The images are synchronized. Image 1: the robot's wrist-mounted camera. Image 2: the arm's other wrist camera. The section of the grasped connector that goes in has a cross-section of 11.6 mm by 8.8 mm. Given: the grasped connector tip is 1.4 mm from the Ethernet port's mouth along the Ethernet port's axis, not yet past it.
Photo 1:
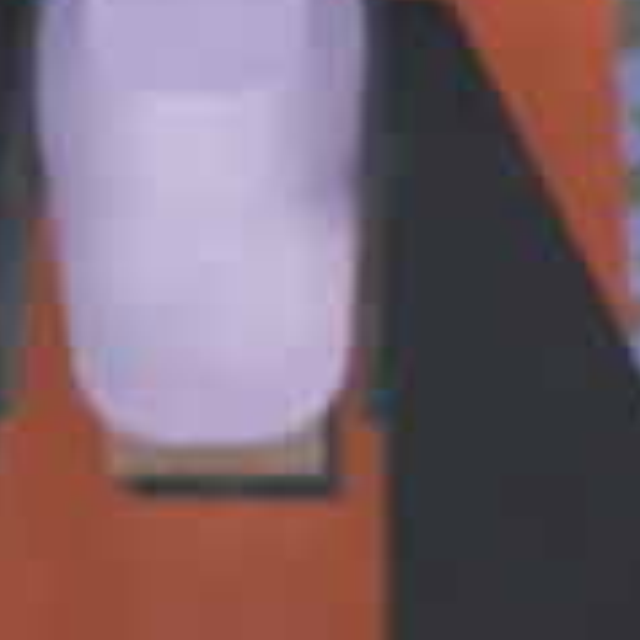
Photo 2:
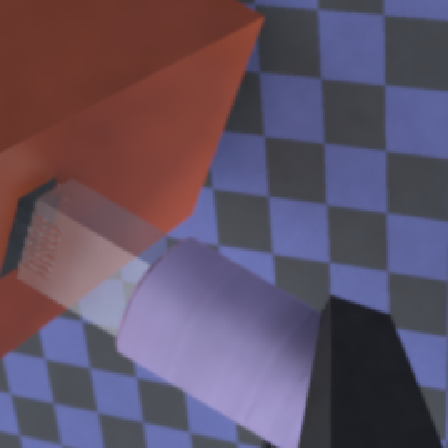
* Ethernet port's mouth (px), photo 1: (232, 438)
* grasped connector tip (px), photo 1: (217, 419)
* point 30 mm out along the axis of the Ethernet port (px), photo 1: (225, 223)
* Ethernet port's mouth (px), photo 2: (27, 228)
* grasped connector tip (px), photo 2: (42, 227)
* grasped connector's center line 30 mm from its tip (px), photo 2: (264, 358)
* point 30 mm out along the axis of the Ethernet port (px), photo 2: (246, 363)
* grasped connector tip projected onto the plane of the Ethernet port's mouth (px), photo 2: (32, 221)
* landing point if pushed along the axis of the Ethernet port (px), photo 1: (218, 427)

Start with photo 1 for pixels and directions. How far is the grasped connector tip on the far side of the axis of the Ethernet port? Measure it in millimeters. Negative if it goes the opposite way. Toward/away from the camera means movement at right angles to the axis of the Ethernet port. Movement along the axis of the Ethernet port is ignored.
0.7

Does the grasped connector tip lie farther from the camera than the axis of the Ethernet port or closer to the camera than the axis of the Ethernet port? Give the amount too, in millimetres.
farther, 0.7 mm

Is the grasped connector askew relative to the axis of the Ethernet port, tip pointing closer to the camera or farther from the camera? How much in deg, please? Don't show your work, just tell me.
closer, 1.3 degrees

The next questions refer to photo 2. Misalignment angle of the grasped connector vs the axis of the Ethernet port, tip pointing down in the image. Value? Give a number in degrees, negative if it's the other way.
0.9

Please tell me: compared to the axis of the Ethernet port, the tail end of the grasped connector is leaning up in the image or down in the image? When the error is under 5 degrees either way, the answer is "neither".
neither
